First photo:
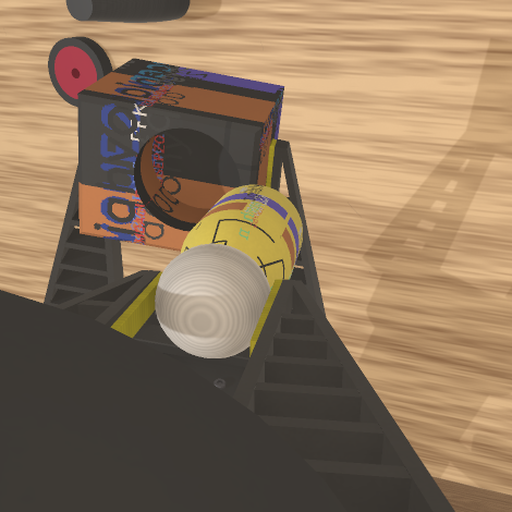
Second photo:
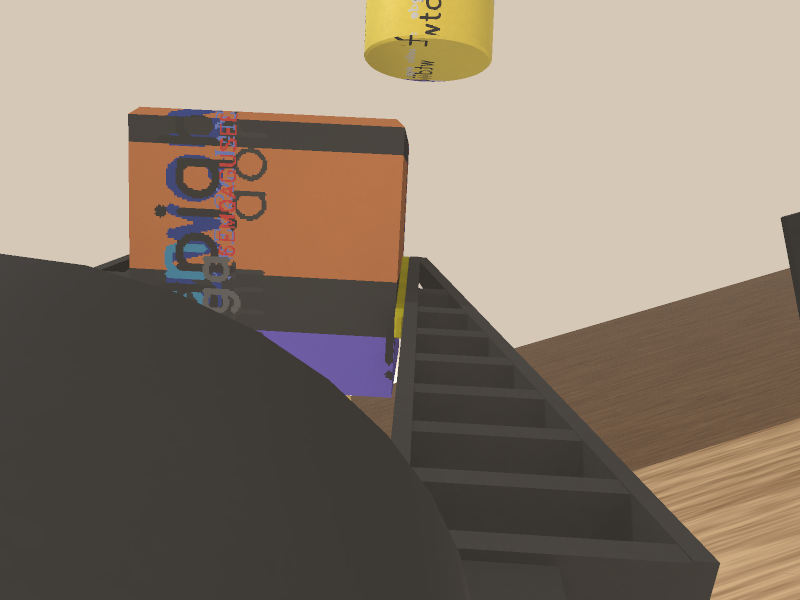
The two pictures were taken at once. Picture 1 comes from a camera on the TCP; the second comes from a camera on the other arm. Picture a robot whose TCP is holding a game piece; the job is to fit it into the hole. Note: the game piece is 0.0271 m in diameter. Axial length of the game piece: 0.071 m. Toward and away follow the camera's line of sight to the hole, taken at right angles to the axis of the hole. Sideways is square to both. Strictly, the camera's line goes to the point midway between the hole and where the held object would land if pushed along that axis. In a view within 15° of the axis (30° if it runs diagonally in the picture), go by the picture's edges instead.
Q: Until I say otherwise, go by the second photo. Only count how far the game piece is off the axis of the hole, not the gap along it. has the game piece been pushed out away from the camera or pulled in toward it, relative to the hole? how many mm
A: pulled in toward the camera, 7.5 mm
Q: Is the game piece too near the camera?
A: Yes
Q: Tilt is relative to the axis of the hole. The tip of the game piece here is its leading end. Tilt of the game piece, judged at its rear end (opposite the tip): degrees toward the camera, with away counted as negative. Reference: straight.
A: -9°
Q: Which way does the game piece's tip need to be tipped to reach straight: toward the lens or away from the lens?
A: Away from the lens, by 9°.
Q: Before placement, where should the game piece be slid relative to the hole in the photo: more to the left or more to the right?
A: It should be slid more to the left.
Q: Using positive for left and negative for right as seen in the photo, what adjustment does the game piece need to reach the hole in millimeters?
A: +23.1 mm
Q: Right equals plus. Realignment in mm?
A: -23.1 mm
